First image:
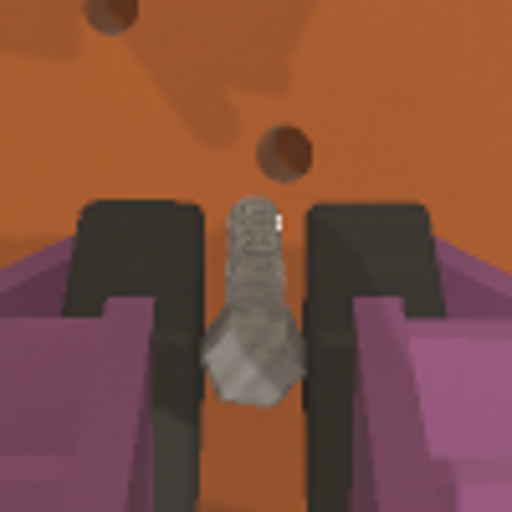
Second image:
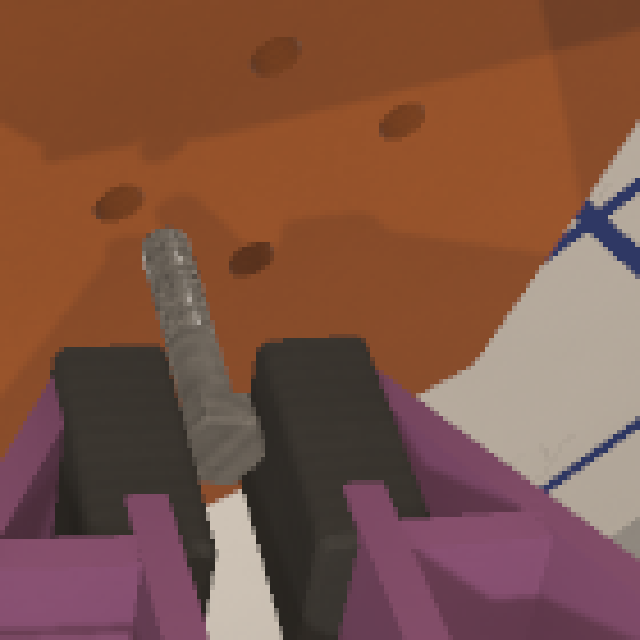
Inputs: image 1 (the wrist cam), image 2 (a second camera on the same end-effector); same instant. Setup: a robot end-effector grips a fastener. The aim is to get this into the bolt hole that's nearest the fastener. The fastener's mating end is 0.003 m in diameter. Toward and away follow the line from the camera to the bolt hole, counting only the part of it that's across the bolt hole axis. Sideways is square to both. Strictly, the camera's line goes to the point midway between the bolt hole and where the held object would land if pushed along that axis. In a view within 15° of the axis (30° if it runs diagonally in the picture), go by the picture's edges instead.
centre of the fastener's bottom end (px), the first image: (255, 220)
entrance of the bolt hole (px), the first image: (284, 154)
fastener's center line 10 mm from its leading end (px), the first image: (254, 289)
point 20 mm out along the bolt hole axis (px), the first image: (206, 192)
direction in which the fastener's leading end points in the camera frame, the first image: [0.07, -0.33, 0.94]
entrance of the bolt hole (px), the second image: (118, 203)
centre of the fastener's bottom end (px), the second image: (164, 246)
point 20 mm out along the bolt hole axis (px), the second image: (229, 454)
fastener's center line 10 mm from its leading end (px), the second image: (192, 347)
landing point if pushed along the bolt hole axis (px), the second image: (130, 169)
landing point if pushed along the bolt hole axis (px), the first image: (278, 206)
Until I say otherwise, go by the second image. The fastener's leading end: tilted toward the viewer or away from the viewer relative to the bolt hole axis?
away
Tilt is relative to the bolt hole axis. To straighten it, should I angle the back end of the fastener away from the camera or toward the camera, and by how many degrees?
Away from the camera, 17 degrees
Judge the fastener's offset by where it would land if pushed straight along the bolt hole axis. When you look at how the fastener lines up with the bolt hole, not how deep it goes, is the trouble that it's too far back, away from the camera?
No
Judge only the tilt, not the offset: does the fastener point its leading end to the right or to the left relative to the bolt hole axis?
right
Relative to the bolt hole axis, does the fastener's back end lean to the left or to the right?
left
